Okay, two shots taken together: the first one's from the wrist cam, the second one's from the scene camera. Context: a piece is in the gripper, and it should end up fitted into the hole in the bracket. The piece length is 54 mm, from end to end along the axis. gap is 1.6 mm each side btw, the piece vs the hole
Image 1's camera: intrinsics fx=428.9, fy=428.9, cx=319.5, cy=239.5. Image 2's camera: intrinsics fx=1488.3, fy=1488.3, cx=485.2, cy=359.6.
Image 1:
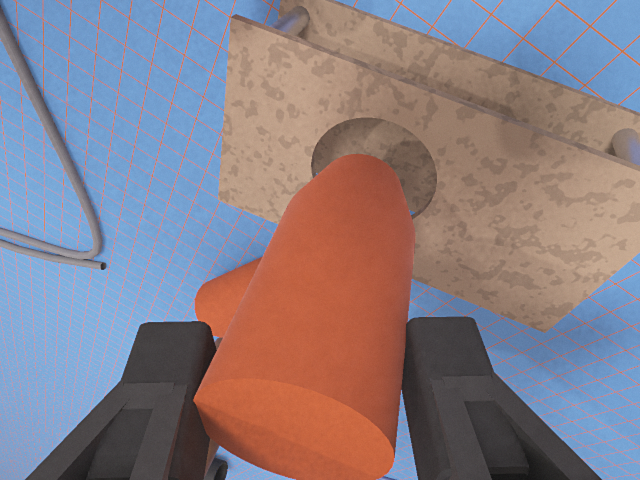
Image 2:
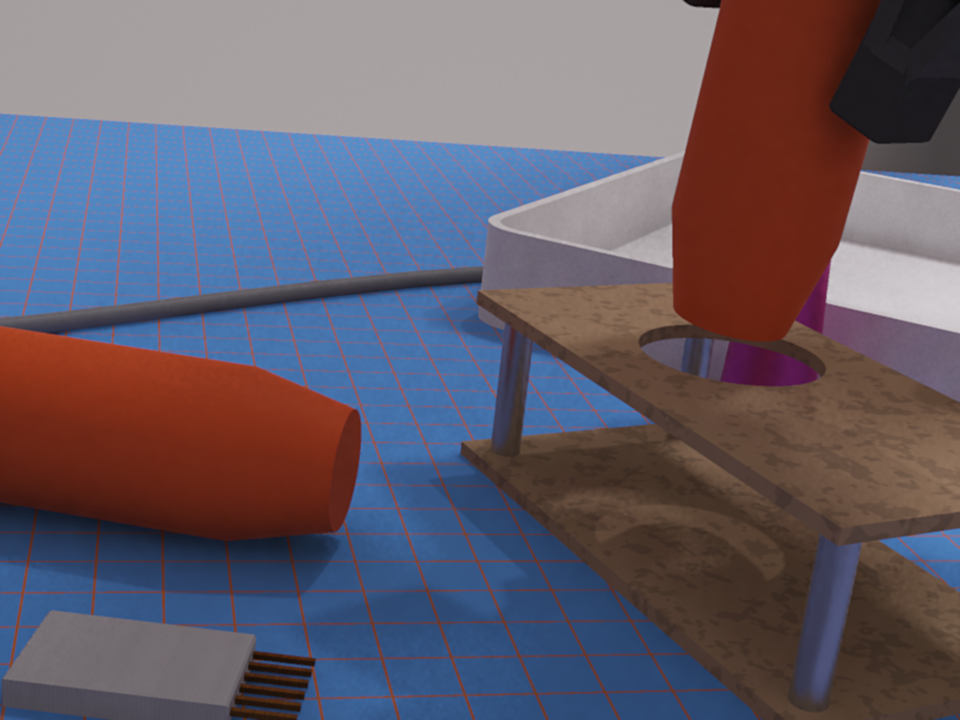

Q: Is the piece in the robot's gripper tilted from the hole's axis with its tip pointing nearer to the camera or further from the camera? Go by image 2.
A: further

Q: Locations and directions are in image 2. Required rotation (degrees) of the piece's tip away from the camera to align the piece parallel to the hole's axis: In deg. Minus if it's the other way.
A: -1.6

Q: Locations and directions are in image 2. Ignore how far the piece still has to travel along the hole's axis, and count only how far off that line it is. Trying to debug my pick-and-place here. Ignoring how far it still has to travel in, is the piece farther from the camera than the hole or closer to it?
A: Farther

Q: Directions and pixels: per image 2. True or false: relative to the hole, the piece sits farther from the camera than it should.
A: True

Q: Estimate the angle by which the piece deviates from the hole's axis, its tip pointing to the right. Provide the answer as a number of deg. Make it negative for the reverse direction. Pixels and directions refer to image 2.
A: -5.2
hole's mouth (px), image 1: (371,177)
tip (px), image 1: (360,190)
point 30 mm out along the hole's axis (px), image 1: (331,271)
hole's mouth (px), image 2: (731,353)
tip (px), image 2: (729,318)
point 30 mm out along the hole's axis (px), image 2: (764,157)
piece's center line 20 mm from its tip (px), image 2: (763,191)
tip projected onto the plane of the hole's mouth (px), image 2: (724,351)
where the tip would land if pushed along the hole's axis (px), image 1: (365,177)

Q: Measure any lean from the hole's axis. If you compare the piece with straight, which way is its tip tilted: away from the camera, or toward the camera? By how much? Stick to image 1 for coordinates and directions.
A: Away from the camera, 3.2 degrees
